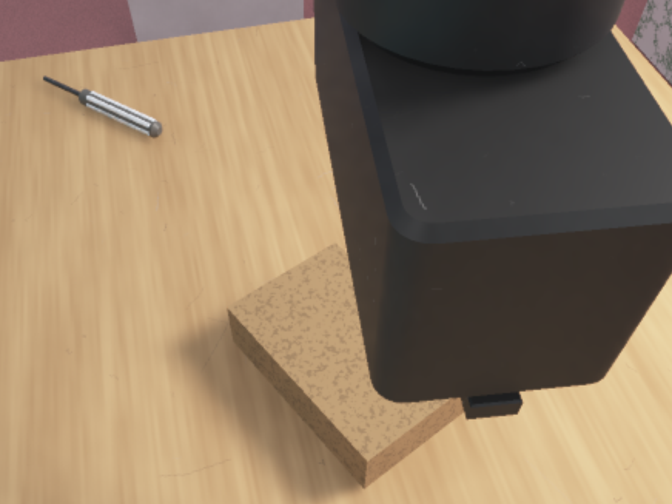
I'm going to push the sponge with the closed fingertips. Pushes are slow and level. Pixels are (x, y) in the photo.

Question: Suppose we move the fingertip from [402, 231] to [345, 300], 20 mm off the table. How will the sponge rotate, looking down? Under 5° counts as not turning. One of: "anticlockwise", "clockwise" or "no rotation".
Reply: anticlockwise
